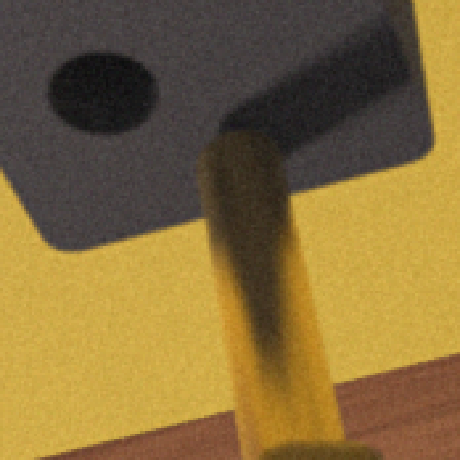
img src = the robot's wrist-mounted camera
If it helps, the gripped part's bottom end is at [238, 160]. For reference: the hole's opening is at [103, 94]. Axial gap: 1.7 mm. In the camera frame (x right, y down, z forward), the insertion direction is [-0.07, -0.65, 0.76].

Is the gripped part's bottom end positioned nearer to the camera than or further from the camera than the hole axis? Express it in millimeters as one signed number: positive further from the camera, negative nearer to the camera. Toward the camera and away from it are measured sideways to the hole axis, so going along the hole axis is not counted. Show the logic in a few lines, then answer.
Tip at [238, 160], hole at [103, 94]
Gap along the axis ≈ 1.7 mm
Pushed straight in, it lands at [238, 145]
Its miss has a component of 50.5 px further from the camera
Scale that way ≈ 9.5 px/mm
Offset = 50.5 / 9.5 = 5.3 mm
Answer: 5.3
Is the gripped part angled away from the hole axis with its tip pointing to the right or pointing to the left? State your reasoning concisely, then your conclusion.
Tip at [238, 160]
20 mm back along its center line: [272, 338]
If it were straight, that would be at [244, 354]
The difference has a component of 27.5 px to the right
At about 14.2 px/mm, that's 27.5 / 14.2 = 1.9 mm
Its tail end leans asin(1.9 / 20) = 5° that way, so its tip points to the left
Answer: Left
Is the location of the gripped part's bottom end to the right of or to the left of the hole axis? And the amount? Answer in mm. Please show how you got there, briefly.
Tip at [238, 160], hole at [103, 94]
Gap along the axis ≈ 1.7 mm
Pushed straight in, it lands at [238, 145]
Its miss has a component of 135.3 px to the right
Scale that way ≈ 12.8 px/mm
Offset = 135.3 / 12.8 = 10.6 mm
Answer: Right, 10.6 mm
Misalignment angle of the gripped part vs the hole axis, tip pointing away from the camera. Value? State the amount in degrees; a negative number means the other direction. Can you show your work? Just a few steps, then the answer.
Tip at [238, 160]
20 mm back along its center line: [272, 338]
If it were straight, that would be at [244, 354]
The difference has a component of 14.1 px nearer to the camera
At about 9.46 px/mm, that's 14.1 / 9.46 = 1.5 mm
Its tail end leans asin(1.5 / 20) = 4° that way, so its tip points further from the camera
Answer: 4
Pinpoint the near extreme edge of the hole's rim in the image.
[102, 51]
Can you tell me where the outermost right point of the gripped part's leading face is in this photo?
[274, 158]
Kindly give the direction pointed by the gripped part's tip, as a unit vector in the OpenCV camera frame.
[-0.17, -0.59, 0.79]
